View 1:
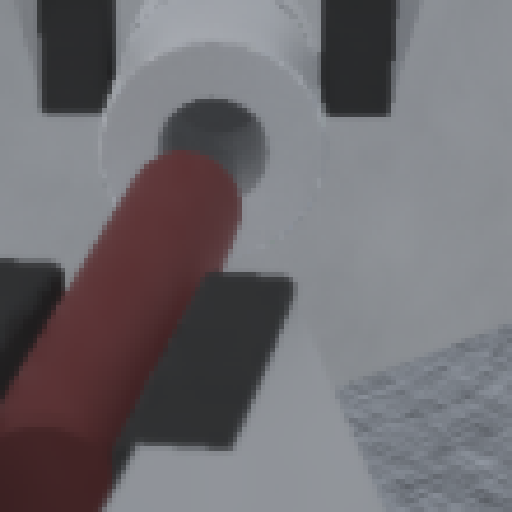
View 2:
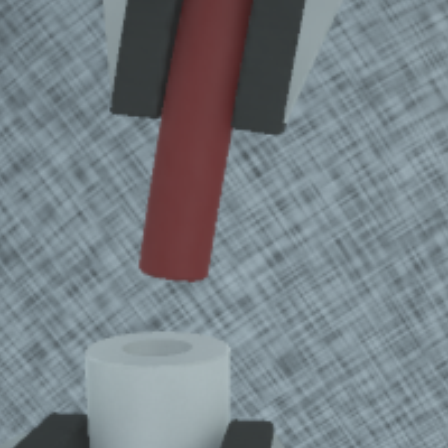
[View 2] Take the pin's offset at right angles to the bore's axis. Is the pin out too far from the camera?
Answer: Yes

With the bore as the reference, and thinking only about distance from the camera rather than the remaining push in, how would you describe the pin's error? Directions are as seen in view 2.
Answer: Further from the camera than the target

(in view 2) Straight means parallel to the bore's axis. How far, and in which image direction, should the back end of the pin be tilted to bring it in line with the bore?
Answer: 8° to the left

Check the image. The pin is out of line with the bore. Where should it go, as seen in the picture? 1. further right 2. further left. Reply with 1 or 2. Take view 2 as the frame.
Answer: 2

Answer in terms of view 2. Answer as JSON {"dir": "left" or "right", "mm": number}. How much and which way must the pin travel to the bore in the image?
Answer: {"dir": "left", "mm": 2.7}

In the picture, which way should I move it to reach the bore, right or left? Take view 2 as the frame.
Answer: left
